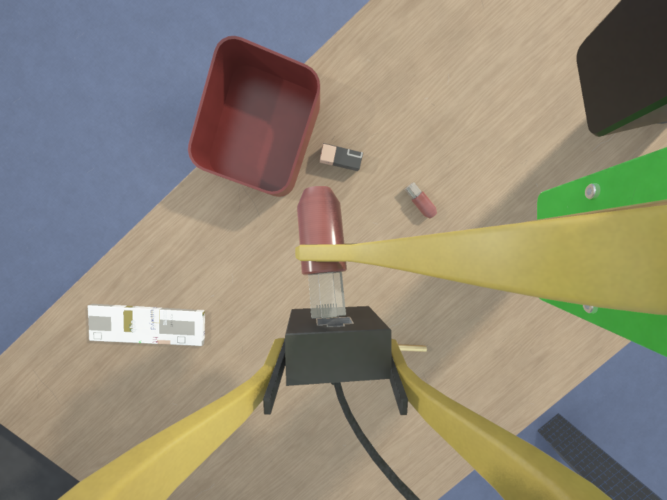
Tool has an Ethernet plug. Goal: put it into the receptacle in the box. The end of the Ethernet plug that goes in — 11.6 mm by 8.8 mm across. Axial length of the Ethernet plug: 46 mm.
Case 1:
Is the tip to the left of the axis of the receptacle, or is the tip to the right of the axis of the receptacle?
left
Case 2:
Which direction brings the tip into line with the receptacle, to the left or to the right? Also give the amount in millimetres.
2.1 mm right
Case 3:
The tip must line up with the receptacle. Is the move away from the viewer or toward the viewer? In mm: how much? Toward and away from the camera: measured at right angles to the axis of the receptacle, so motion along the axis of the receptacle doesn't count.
1.1 mm away
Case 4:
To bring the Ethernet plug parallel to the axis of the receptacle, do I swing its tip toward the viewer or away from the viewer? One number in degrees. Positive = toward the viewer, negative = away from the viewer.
-10.5
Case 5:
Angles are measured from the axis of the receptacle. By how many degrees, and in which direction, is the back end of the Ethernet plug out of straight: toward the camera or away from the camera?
10.5°, away from the camera
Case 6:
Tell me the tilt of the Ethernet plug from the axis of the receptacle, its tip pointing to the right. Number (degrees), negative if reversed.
4.4
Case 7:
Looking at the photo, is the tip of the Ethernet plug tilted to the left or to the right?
To the right.
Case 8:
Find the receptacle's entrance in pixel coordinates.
(334, 321)
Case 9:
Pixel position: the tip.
(328, 316)
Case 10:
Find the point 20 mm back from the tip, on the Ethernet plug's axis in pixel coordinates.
(323, 259)
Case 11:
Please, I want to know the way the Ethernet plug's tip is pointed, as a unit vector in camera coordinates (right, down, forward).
[0.09, 0.98, -0.15]
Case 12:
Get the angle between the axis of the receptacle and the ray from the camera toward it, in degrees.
72.5
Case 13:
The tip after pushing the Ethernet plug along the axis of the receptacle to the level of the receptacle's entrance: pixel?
(328, 322)
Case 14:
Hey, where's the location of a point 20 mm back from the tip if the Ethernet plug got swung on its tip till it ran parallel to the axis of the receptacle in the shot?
(327, 258)
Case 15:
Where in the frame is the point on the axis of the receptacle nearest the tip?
(334, 315)
